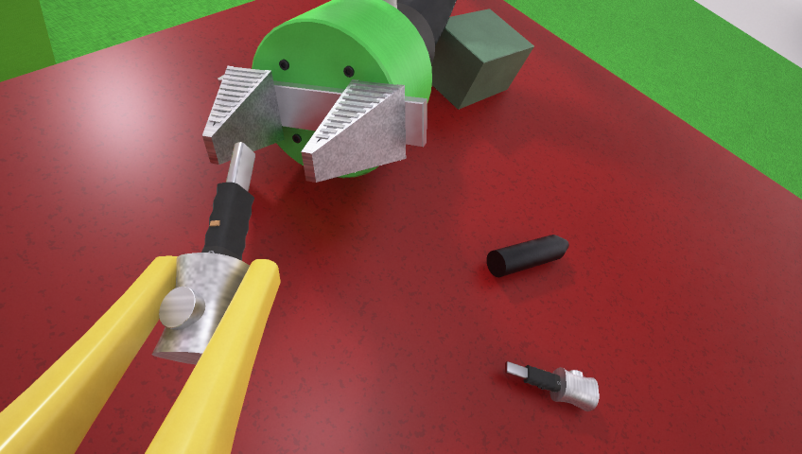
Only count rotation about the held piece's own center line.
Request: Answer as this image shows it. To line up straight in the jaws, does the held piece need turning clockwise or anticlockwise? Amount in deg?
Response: 17 degrees clockwise
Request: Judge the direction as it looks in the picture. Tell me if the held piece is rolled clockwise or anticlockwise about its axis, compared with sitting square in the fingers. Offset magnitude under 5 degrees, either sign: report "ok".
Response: Anticlockwise
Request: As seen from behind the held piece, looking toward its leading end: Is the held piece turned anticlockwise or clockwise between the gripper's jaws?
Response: Anticlockwise
